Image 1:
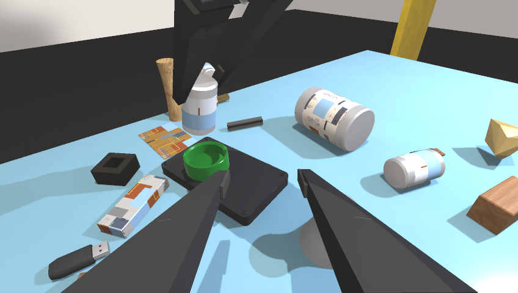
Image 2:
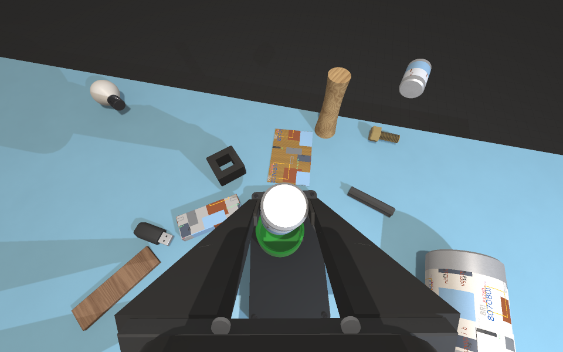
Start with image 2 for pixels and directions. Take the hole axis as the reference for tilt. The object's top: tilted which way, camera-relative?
Toward the camera.
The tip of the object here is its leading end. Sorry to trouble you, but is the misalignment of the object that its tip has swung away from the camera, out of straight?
Yes
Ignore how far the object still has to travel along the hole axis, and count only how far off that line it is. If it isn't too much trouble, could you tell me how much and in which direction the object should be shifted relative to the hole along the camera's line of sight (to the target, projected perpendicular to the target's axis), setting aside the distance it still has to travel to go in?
3 mm toward the camera
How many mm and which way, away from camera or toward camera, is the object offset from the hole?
3 mm away from the camera.
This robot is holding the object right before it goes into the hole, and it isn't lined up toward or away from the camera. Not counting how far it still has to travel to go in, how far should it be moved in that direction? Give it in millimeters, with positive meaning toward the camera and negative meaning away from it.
+3 mm
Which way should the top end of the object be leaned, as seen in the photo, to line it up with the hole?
Left
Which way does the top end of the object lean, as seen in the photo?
Right
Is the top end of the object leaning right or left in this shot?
Right.
